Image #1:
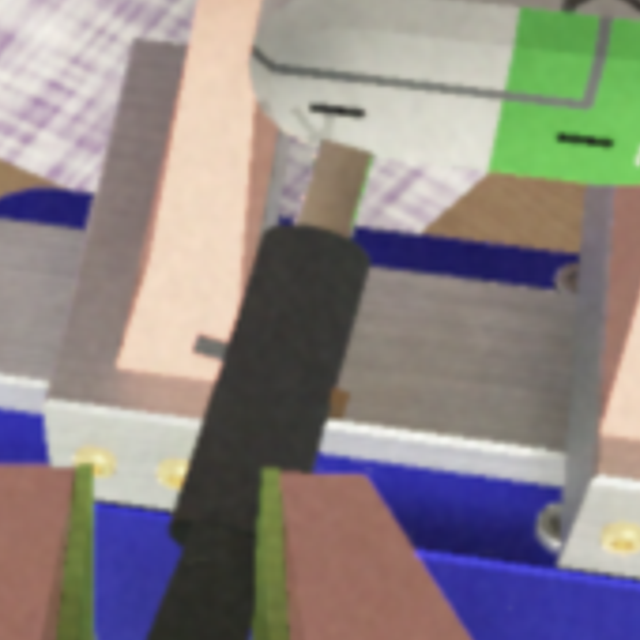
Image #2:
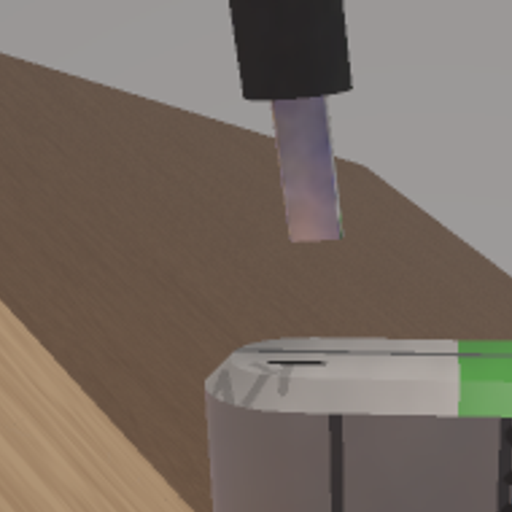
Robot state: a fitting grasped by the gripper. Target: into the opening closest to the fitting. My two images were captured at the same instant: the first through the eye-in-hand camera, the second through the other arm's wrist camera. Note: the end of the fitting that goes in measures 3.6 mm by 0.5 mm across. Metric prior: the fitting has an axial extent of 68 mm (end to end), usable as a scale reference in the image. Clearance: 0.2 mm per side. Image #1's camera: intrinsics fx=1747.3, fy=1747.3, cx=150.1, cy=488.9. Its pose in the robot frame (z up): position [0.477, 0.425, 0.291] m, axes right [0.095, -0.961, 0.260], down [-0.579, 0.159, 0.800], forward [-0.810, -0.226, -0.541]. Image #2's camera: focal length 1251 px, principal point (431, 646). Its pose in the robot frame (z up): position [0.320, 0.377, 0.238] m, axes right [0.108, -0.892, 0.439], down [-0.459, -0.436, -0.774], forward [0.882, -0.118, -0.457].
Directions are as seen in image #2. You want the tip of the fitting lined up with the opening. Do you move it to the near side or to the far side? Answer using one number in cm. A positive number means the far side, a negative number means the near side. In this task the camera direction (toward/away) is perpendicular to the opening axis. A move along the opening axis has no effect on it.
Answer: -0.32
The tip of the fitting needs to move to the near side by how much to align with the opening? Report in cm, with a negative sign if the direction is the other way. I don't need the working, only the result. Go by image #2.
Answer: 0.32
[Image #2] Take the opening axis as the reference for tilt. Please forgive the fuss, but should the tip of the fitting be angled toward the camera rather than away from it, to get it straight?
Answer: Yes
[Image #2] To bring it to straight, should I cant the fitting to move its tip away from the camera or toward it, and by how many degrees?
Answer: Tip toward the camera, 3°
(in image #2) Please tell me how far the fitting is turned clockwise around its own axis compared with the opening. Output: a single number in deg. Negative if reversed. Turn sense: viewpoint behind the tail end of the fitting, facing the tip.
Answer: 6
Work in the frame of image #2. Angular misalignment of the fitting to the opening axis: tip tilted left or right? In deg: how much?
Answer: 6° right
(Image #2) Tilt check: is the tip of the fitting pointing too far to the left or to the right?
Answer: right
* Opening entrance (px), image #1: (337, 110)
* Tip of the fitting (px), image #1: (347, 147)
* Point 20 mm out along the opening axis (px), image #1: (299, 333)
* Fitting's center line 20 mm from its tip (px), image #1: (271, 400)
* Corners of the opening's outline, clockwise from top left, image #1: (308, 102), (366, 109), (365, 119), (307, 112)
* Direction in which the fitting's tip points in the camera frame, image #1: [0.27, -0.81, 0.51]
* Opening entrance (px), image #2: (297, 363)
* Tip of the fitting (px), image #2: (316, 239)
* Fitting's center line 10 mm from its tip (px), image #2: (294, 70)
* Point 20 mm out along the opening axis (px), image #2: (285, 17)
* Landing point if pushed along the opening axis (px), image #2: (319, 350)
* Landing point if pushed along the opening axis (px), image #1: (359, 72)
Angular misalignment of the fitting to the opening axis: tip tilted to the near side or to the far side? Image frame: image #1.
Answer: Near side
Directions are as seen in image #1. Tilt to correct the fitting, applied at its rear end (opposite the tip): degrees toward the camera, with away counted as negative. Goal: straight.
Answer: 4°
